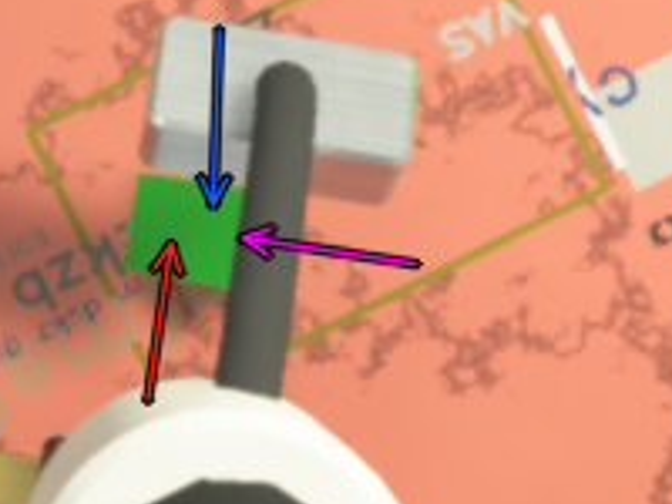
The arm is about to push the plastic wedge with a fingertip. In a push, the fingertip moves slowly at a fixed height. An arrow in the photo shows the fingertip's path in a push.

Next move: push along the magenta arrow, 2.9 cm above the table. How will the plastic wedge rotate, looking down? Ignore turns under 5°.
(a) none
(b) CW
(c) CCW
a
